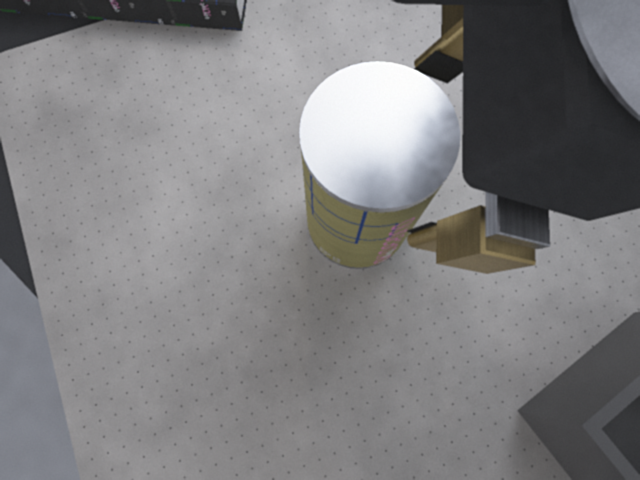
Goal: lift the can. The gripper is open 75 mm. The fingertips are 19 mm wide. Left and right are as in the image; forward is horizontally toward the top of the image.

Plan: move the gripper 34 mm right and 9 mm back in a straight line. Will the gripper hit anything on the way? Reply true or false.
false
